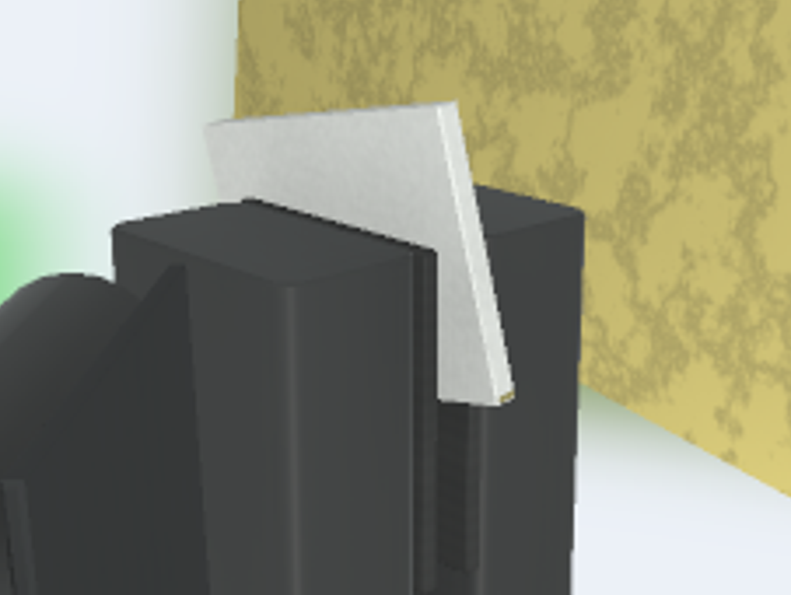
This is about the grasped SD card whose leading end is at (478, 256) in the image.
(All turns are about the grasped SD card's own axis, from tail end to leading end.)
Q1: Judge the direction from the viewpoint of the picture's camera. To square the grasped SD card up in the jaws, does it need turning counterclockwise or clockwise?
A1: clockwise

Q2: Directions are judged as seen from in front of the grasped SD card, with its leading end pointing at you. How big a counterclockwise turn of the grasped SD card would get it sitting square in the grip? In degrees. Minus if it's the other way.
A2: -6
